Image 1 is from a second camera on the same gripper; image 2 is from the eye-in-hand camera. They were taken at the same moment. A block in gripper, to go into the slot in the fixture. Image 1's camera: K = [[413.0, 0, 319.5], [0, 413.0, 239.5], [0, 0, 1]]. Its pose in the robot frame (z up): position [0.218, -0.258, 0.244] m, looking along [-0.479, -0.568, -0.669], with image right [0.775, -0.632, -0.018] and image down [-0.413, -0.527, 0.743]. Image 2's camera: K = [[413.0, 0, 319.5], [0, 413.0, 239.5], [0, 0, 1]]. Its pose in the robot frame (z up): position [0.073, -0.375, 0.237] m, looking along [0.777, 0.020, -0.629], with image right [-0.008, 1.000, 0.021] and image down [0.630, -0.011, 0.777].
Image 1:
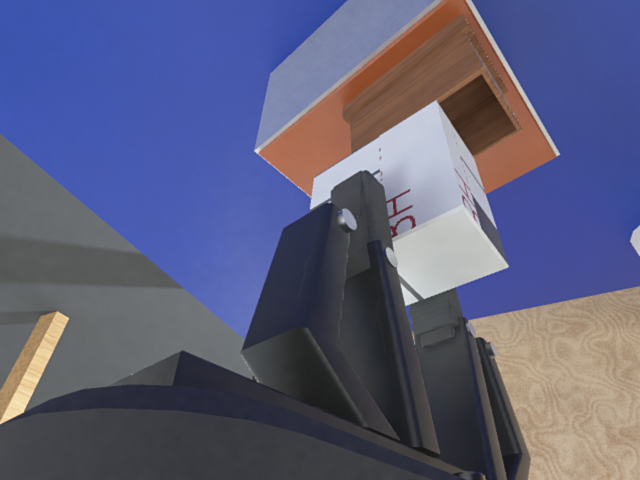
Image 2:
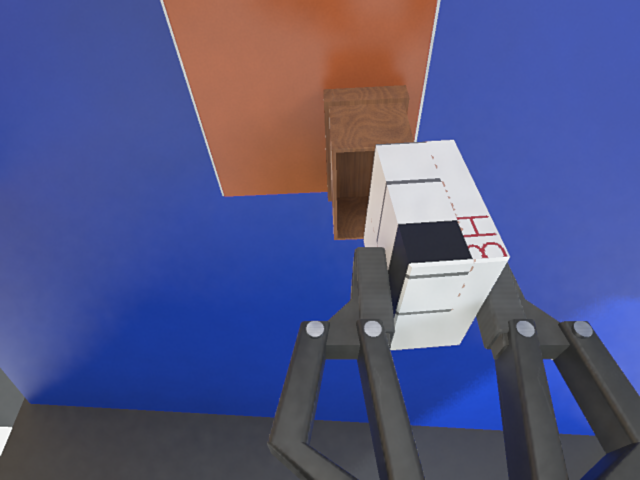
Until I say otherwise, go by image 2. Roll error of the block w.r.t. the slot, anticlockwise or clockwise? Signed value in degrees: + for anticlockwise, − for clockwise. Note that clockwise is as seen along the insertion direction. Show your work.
Across its leading end, its midline runs from (370, 196) to (435, 192)
Matched to the slot, that would run from (370, 197) to (435, 191)
So it's rolled about 2° clockwise
Answer: -2

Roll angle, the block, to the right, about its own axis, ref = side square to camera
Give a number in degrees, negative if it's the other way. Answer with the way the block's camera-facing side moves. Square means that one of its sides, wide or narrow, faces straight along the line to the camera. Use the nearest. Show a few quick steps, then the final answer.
Across its leading end, its midline runs from (370, 196) to (435, 192)
Square to the camera, that would run from (371, 204) to (435, 184)
So it's rolled about 21° to the right
Answer: 21

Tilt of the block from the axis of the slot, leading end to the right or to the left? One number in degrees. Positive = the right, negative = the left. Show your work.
Leading end at (403, 194)
30 mm back along its center line: (423, 260)
If it were straight, that would be at (416, 261)
The difference has a component of 6.4 px to the right
At about 3.21 px/mm, that's 6.4 / 3.21 = 2.0 mm
Its back end leans asin(2.0 / 30) = 4° that way, so its leading end points to the left
Answer: -4

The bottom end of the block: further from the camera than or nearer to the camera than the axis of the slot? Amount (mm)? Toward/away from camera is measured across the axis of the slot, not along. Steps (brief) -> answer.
Image 2: leading end at (403, 194), slot at (369, 198)
Image 1: leading end at (390, 166), slot at (434, 144)
Let g be the gap along the axis, d the offset away from image 2's camera, and s the offset to the right in image 2
s ≈ 12.7 mm
In image 2 it looks 0.3 mm out along the axis: 0.72 g + 0.69 d - 0.04 s = 0.3
In image 1 it looks 2.3 mm out along the axis: 0.61 g - 0.39 d - 0.69 s = 2.3
Solving: g = 11.3 mm, d = -10.6 mm
Answer: 10.6 mm nearer

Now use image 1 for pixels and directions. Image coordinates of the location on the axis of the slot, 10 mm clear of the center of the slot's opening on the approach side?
(439, 161)

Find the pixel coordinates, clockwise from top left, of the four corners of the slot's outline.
(357, 158), (481, 73), (517, 129), (398, 199)

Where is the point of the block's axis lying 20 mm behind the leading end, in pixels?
(394, 204)

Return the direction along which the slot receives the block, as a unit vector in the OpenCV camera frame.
[0.02, -0.74, 0.67]

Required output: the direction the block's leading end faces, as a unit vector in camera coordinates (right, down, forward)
[0.07, -0.71, 0.70]

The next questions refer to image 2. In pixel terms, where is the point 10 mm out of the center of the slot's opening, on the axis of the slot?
(372, 217)

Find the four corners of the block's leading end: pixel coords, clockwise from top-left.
(377, 144), (450, 140), (423, 234), (365, 238)

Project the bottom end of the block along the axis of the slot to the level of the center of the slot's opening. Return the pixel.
(398, 173)

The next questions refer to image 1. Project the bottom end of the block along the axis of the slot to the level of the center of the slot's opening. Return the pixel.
(387, 146)
